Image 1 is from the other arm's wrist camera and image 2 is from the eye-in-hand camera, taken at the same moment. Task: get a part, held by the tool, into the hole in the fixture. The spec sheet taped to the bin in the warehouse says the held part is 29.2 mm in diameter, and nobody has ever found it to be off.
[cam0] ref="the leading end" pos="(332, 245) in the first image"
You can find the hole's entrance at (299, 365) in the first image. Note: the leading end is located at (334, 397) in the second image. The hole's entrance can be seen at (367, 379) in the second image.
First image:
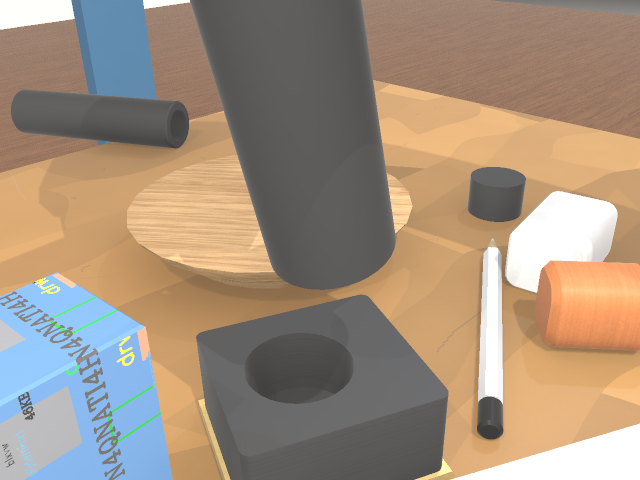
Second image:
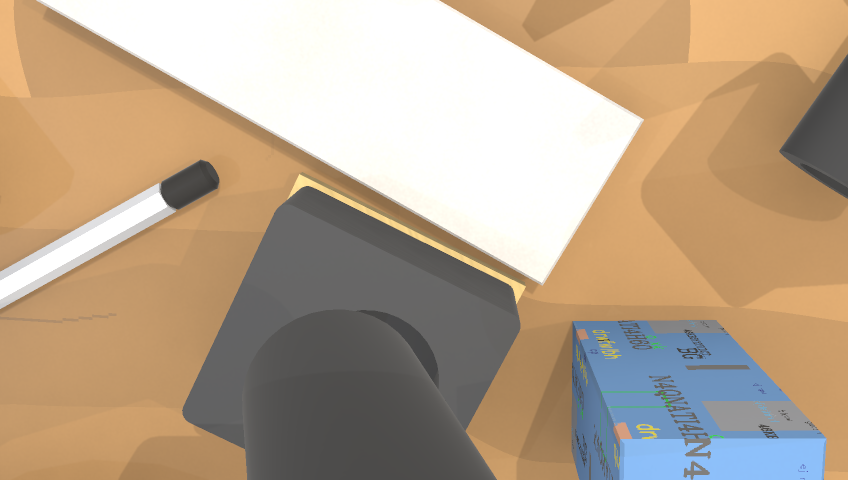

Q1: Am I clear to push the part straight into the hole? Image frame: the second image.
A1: No. Tilt the part's rear end 14° left and 5° away from the camera, pivoting on its leading end. Shift the part 4.6 mm right and 10.3 mm away from the camera. Then slide it straight in.
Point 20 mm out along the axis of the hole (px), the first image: (296, 302)
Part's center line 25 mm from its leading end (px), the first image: (311, 152)
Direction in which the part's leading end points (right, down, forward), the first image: [0.18, 0.77, 0.62]
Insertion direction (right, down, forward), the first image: [0.02, 0.88, 0.47]
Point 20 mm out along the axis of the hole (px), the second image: (356, 416)
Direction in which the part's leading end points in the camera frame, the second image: [-0.21, -0.19, 0.96]
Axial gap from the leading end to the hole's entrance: 39.9 mm
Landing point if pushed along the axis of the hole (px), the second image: (360, 326)
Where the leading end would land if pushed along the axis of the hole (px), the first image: (333, 381)
